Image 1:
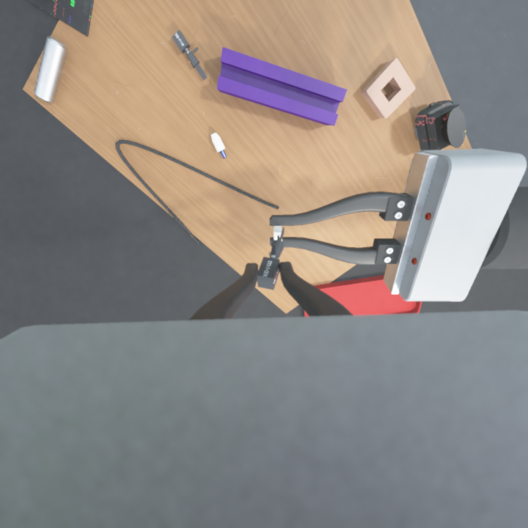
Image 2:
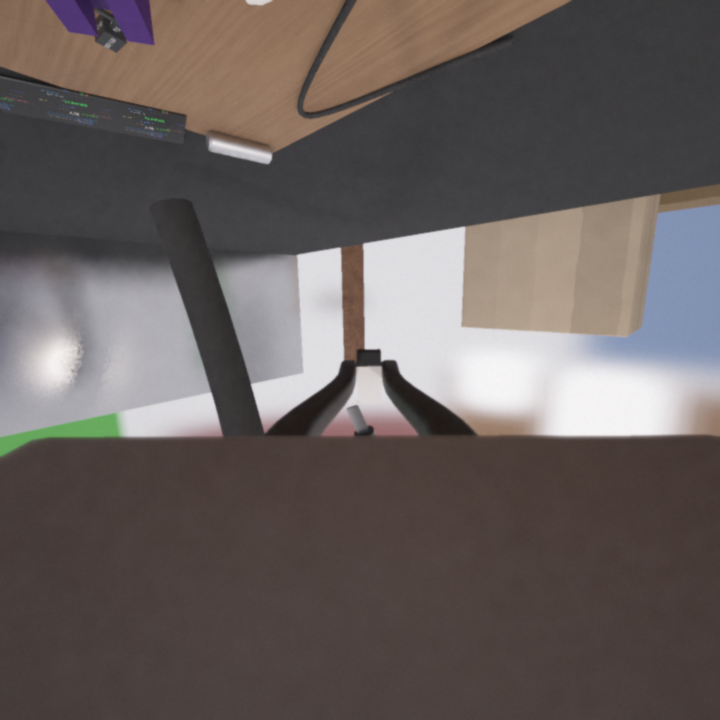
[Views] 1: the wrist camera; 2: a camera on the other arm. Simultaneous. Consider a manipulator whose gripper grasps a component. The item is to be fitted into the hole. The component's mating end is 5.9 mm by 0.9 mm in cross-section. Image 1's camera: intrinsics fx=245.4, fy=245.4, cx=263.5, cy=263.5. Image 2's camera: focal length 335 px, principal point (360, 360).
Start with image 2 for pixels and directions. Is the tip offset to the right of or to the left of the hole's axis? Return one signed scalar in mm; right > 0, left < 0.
-8
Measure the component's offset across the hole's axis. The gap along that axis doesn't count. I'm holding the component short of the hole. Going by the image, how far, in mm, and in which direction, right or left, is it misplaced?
8 mm, left
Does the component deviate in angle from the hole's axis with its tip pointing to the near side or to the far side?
Near side
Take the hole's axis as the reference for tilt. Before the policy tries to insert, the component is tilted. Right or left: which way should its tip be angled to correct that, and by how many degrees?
Right, 19 degrees
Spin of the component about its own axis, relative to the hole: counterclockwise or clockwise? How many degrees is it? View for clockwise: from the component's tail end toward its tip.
Unclear from this view: somewhere between 24 degrees clockwise and 5 degrees counterclockwise. I'd look again from closer, or from another side.
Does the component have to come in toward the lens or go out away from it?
out
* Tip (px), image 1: (283, 229)
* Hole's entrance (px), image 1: (278, 239)
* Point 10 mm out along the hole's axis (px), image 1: (278, 245)
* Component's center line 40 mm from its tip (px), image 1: (269, 271)
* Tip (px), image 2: (352, 406)
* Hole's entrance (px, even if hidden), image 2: (369, 401)
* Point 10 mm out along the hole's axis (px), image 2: (369, 421)
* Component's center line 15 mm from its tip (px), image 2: (363, 430)
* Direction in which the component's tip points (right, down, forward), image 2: [-0.33, -0.81, -0.48]
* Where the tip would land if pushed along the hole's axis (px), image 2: (351, 404)
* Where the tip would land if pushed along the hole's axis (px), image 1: (283, 229)
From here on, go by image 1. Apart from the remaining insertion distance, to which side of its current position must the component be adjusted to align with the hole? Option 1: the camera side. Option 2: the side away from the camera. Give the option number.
2
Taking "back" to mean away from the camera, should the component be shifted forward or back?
back
